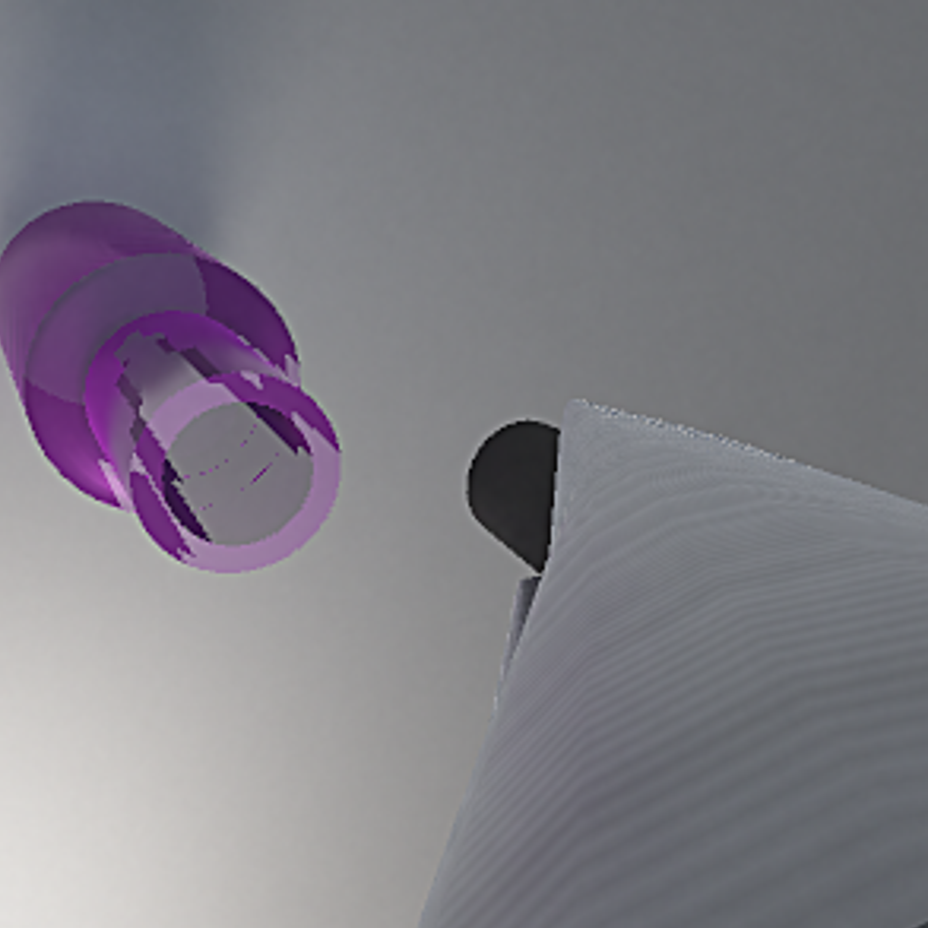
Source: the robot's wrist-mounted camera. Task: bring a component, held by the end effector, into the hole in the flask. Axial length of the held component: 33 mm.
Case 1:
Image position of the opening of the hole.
(239, 475)
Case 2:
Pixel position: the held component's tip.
(520, 479)
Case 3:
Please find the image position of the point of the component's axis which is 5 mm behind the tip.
(542, 492)
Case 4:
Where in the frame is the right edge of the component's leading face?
(572, 469)
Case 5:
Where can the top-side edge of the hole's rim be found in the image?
(232, 402)
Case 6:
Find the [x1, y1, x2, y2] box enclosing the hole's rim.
[162, 402, 312, 545]
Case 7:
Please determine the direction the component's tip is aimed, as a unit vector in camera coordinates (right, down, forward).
[-0.50, -0.32, 0.80]
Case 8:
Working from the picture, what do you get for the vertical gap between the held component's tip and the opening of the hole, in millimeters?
5.3
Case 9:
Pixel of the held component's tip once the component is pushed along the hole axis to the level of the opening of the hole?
(501, 465)
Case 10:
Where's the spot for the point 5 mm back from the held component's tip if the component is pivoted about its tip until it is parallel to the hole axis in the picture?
(540, 492)
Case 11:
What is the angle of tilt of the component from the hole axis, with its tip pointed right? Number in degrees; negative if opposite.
-3
